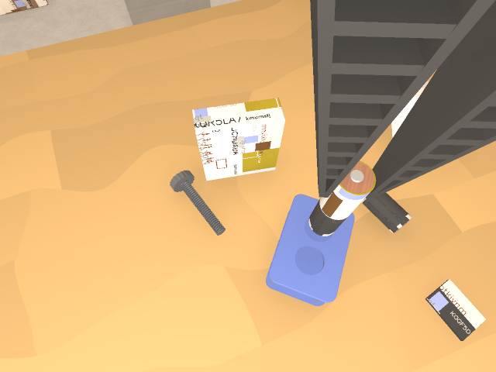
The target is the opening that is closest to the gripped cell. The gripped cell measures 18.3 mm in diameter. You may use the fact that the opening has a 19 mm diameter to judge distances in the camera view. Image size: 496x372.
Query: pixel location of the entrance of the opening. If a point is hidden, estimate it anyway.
(318, 228)

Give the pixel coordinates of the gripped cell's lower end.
(322, 222)

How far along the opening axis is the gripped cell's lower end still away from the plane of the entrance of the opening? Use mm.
8.7 mm

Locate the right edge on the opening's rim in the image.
(332, 228)

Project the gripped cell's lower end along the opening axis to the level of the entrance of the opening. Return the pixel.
(319, 226)

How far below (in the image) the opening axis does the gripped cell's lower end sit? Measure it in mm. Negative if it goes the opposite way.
-0.9

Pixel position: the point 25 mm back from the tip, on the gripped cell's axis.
(333, 208)

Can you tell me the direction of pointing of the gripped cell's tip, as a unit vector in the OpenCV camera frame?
[-0.02, 0.43, 0.90]

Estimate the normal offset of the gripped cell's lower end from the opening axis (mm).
1.1 mm
